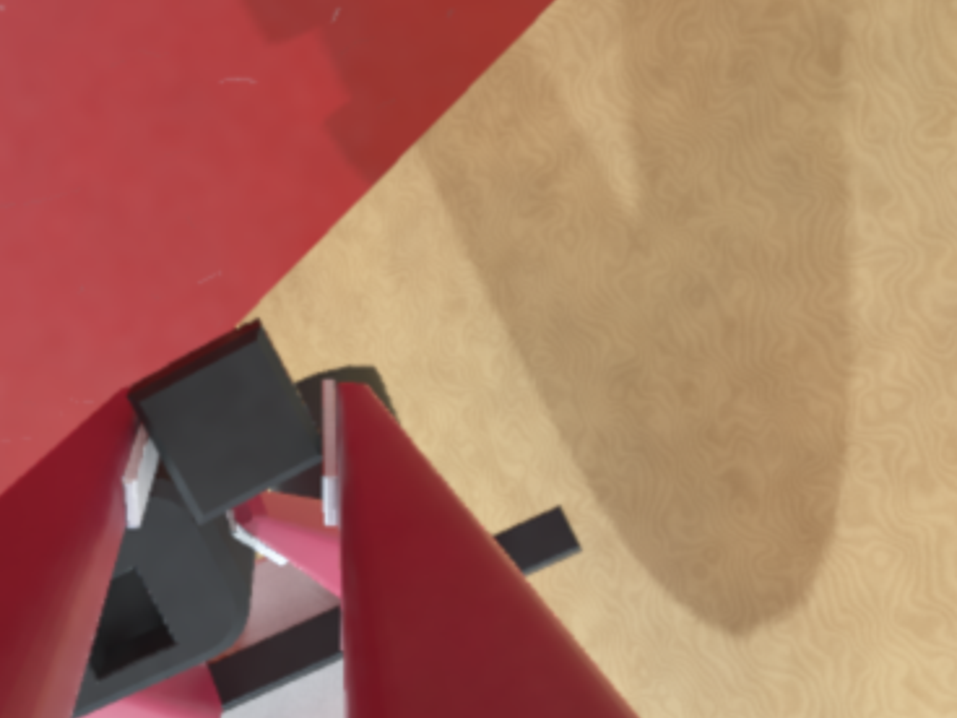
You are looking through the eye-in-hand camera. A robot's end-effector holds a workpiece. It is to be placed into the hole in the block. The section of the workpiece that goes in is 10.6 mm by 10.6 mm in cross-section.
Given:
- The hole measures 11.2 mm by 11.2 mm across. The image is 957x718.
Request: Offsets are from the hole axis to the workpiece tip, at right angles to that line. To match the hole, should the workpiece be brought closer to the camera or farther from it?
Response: Farther

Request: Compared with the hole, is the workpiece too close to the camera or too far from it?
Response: Too close

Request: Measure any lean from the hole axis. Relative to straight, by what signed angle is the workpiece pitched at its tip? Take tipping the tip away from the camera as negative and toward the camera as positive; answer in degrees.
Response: -5°

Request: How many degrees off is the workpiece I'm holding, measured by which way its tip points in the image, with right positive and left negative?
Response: -2°

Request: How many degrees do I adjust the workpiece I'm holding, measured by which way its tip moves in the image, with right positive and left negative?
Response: 2°

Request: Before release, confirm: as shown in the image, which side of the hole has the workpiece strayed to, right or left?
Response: Right

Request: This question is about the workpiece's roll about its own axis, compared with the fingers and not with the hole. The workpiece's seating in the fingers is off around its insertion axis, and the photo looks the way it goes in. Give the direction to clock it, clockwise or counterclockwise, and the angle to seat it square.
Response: clockwise, 27°

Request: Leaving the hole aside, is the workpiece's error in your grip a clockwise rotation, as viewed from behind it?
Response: No

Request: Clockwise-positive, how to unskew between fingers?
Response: +27°
